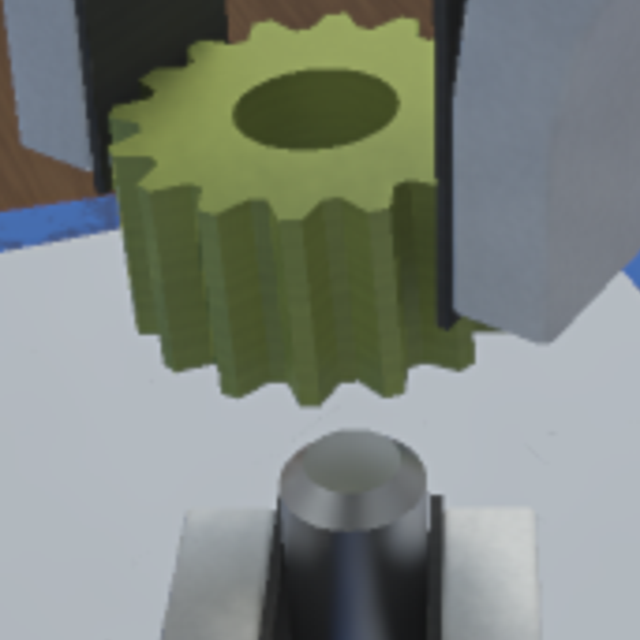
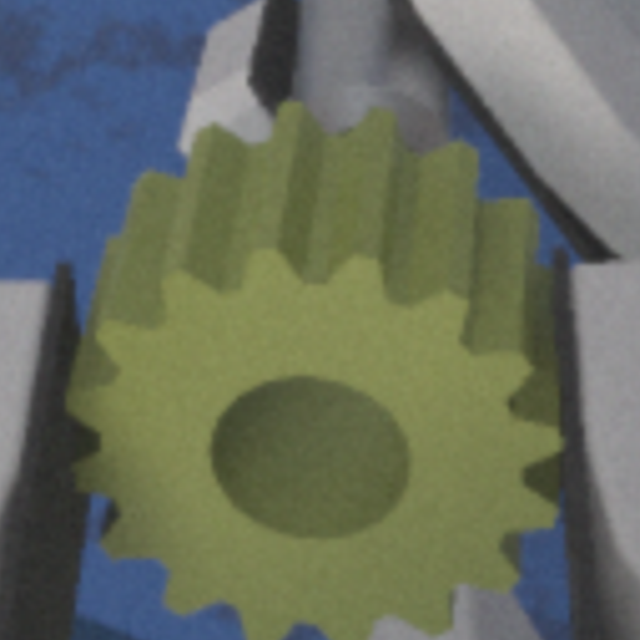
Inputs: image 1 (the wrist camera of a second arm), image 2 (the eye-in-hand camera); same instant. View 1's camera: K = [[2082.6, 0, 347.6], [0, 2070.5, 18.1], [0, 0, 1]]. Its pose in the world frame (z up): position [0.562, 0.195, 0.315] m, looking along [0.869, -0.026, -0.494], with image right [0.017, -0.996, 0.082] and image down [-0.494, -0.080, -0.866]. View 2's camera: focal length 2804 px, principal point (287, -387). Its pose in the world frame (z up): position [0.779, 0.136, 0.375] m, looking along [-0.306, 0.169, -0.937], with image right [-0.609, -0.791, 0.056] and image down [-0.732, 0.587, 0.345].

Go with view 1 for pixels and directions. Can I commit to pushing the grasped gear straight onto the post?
No. Move the grasped gear 1 mm to the right and 2 mm nearer to the camera. Then guide it straight on.
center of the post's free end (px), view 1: (351, 460)
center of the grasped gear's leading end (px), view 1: (333, 283)
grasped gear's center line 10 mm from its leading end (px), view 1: (321, 170)
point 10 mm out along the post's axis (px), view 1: (345, 358)
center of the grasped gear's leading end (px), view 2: (332, 300)
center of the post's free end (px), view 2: (366, 171)
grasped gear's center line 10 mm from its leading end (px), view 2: (318, 401)
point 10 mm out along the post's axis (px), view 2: (361, 259)
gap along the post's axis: 16 mm
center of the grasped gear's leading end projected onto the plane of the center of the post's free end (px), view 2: (342, 158)
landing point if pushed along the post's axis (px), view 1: (343, 445)
